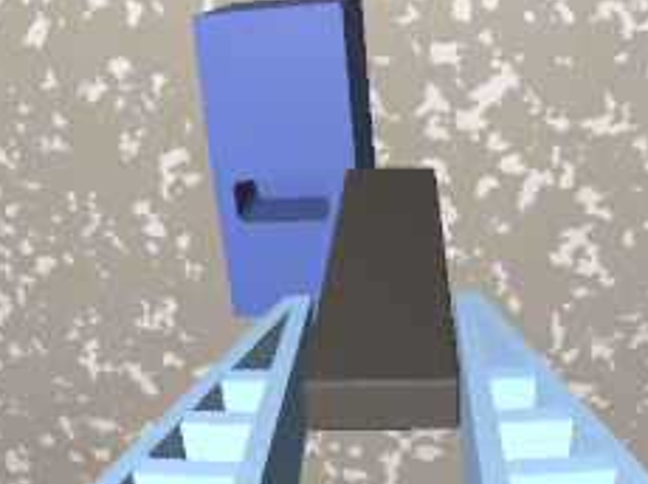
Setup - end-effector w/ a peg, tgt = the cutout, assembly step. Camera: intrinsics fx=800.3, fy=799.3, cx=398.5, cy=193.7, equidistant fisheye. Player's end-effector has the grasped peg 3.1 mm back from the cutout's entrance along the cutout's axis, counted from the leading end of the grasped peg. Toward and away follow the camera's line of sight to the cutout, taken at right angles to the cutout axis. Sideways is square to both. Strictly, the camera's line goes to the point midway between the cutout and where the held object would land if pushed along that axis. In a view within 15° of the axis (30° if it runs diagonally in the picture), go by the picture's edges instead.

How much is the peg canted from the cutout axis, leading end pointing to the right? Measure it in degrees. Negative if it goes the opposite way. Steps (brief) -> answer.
Leading end at (390, 183)
50 mm back along its center line: (387, 270)
If it were straight, that would be at (364, 265)
The difference has a component of 23.0 px to the right
At about 5.32 px/mm, that's 23.0 / 5.32 = 4.3 mm
Its tail end leans asin(4.3 / 50) = 5° that way, so its leading end points to the left
Answer: -5

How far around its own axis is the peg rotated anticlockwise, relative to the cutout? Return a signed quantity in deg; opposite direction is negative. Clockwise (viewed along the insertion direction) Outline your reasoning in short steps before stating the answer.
Across its leading end, its midline runs from (349, 184) to (432, 182)
Matched to the cutout, that would run from (349, 186) to (432, 180)
So it's rolled about 3° clockwise
Answer: -3

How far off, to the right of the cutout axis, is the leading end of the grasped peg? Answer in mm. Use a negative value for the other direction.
+22.4

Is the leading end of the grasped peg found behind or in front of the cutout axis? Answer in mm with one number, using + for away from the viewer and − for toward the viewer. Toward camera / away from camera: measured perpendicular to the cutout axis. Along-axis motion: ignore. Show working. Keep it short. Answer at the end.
Leading end at (390, 183), cutout at (281, 200)
Gap along the axis ≈ 3.1 mm
Pushed straight in, it lands at (392, 179)
Its miss has a component of 70.3 px toward the viewer
Scale that way ≈ 3.7 px/mm
Offset = 70.3 / 3.7 = 19.0 mm
Answer: -19.0

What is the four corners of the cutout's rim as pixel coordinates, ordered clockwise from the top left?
(232, 181), (326, 177), (330, 220), (238, 223)

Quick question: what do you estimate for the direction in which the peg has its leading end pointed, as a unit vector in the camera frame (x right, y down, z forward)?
[0.00, -0.34, 0.94]

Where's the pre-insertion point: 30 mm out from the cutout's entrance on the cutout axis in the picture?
(250, 244)
